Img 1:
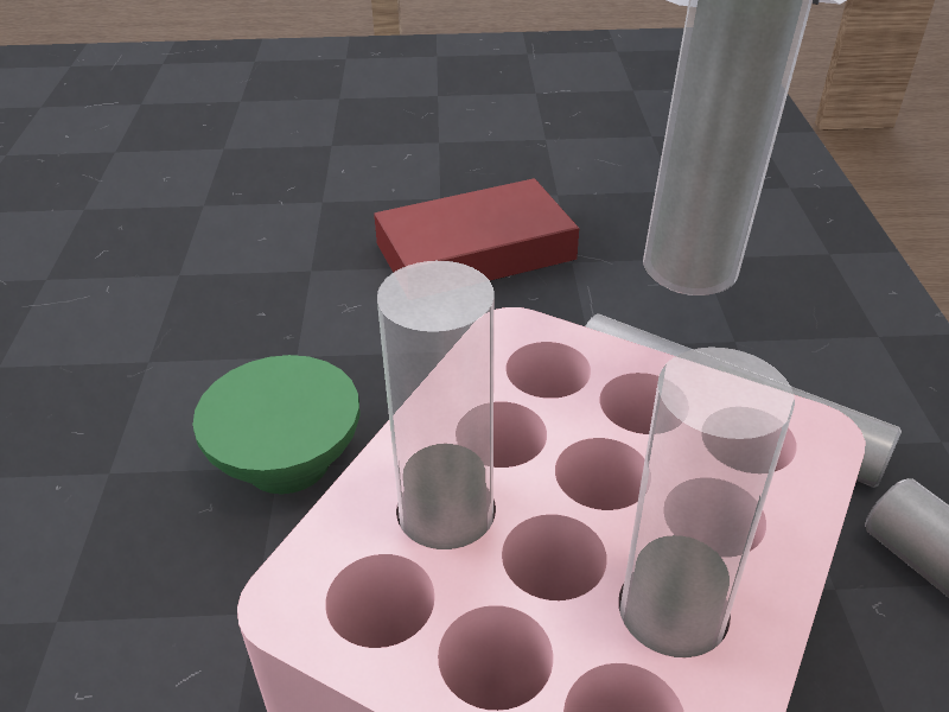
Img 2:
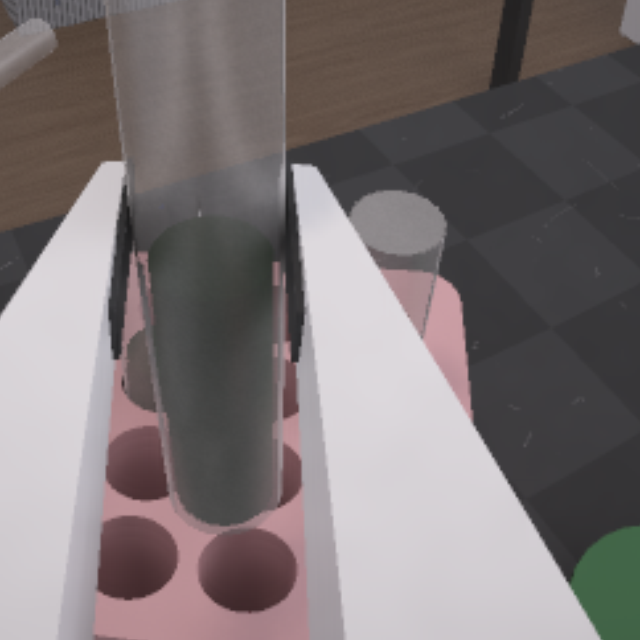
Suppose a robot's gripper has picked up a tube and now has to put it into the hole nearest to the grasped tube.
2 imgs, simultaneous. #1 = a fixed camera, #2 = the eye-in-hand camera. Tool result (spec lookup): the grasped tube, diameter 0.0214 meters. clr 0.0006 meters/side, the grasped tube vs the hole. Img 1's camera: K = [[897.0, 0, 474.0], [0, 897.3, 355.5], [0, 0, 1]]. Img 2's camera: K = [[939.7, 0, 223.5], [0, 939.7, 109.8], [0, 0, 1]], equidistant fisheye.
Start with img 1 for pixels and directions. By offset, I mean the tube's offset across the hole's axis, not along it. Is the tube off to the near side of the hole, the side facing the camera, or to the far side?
far
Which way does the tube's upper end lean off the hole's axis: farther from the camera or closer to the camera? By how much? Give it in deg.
Closer, 1.0°
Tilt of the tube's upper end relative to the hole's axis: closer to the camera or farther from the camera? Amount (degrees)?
Closer, 1.0°
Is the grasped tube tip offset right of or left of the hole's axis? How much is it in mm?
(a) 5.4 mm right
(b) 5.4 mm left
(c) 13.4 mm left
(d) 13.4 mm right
a
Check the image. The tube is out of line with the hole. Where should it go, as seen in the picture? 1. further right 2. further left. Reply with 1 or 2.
2
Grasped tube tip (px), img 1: (689, 269)
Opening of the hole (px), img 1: (644, 402)
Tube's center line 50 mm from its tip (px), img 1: (737, 56)
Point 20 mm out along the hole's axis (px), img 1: (653, 342)
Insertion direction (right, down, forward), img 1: [0.01, 0.76, 0.66]
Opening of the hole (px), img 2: (247, 569)
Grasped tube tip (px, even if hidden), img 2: (225, 490)
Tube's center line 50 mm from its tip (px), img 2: (213, 311)
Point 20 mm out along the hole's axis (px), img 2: (249, 526)
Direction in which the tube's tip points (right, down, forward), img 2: [0.04, 0.83, 0.56]
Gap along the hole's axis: 40.4 mm
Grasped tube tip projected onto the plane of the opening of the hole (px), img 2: (225, 583)
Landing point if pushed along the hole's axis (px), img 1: (666, 398)
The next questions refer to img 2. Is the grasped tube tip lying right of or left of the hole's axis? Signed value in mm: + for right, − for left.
-4.8
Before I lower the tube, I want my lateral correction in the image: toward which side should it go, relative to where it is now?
The right.
